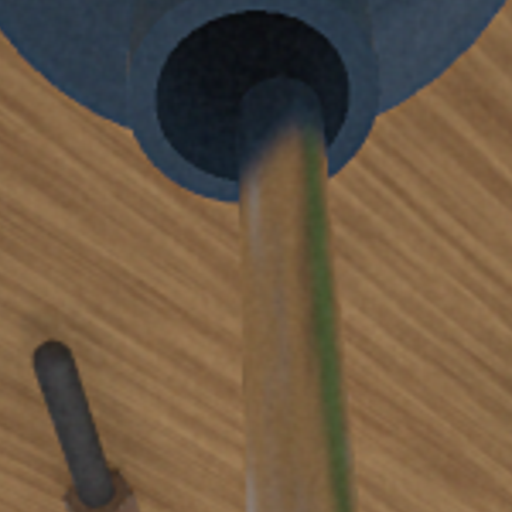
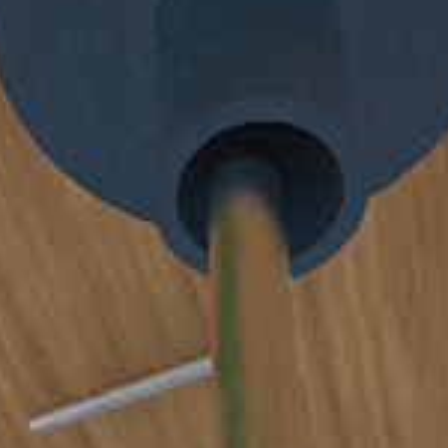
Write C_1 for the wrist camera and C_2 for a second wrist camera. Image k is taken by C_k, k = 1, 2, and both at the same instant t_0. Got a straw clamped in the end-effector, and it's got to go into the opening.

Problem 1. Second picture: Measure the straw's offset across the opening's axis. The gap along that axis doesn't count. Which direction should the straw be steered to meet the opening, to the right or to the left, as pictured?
It should be steered to the right.
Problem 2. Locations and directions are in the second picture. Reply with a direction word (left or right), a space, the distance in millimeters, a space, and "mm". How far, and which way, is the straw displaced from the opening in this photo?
left 1.3 mm
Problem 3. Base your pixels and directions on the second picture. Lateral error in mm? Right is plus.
-1.3 mm
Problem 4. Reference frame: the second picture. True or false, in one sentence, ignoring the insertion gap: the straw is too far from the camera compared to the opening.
False, it is not too far from the camera.
